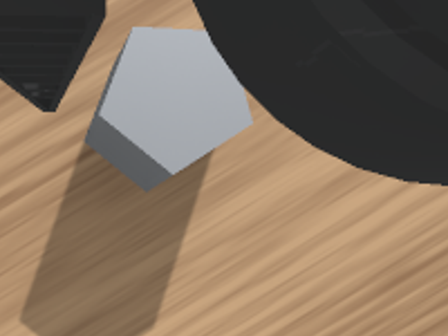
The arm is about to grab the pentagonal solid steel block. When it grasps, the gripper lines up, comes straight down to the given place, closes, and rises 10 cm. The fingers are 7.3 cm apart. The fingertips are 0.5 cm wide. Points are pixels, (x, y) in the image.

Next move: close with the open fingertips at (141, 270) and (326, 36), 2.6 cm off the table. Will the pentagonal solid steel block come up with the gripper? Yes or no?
No
